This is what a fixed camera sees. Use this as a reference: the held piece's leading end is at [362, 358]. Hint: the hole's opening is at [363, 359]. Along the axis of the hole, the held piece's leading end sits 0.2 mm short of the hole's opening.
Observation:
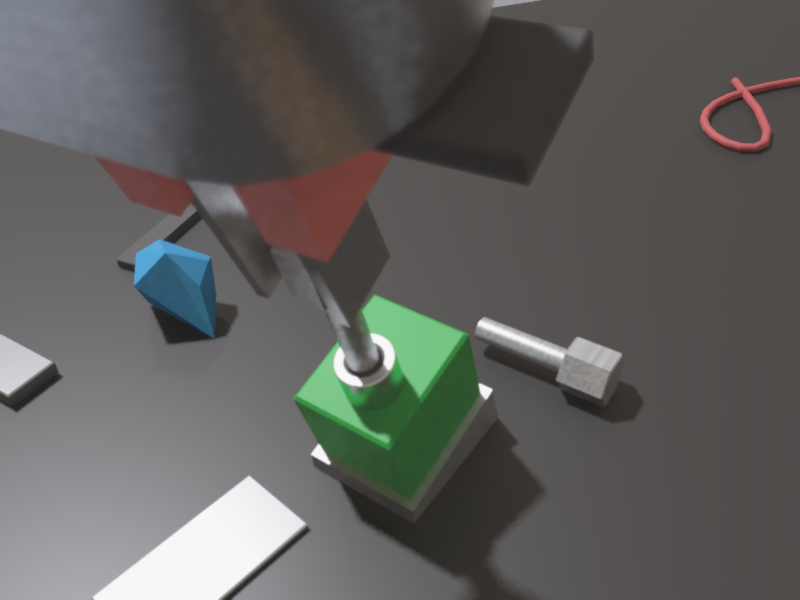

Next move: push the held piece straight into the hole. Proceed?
Yes. It's lined up and straight, so guide it straight in.
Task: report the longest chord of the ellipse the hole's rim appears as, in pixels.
37 px
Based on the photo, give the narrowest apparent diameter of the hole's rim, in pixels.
30 px
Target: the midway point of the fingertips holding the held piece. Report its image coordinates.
[324, 277]
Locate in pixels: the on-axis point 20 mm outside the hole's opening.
[346, 316]
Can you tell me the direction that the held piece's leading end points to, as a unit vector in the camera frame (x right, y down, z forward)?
[0.19, 0.60, 0.78]
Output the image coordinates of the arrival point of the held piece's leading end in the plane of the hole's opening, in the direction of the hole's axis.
[362, 358]
